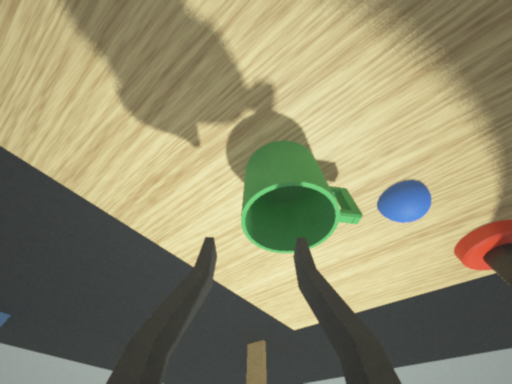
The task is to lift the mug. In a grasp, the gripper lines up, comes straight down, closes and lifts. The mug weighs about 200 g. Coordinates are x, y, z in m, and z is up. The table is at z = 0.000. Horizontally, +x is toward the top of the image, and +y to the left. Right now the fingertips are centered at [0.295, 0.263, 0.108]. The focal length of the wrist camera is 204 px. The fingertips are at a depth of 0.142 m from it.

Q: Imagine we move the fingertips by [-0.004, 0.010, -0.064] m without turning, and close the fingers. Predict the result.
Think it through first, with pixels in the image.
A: Open fingertips: [216, 196] and [274, 197]
Their height above the table: 0.044 m
Way in: clear.
The fingers overlap it by 0.033 m from their tips.
Width at the pads: 0.005 m
Once gripped, the pads press on it about 5° from head-on.
Weight: about 200 g
Center of mass: [289, 191], 0.045 m horizontally from the middle of where it's gripped
The pads can hold that.
Answer: It's held firmly, and lifts cleanly.
